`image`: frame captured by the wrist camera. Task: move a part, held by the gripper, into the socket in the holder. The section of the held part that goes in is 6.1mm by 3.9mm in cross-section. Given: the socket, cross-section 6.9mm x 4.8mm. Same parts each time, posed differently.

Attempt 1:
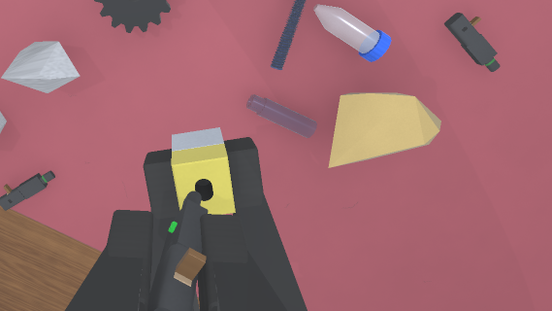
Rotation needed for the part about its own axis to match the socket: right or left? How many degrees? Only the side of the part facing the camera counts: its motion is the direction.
left, 37.2°

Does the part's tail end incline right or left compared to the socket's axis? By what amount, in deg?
left, 9.1°

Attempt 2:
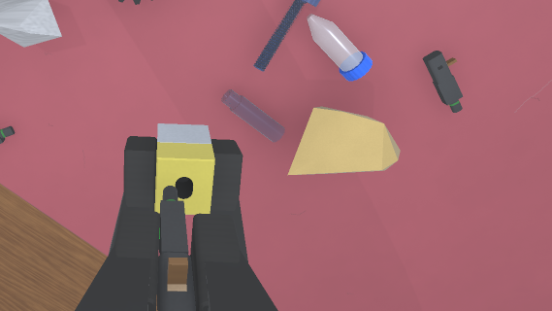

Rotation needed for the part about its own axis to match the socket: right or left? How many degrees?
0.0°

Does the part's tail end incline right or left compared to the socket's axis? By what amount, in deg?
right, 1.1°
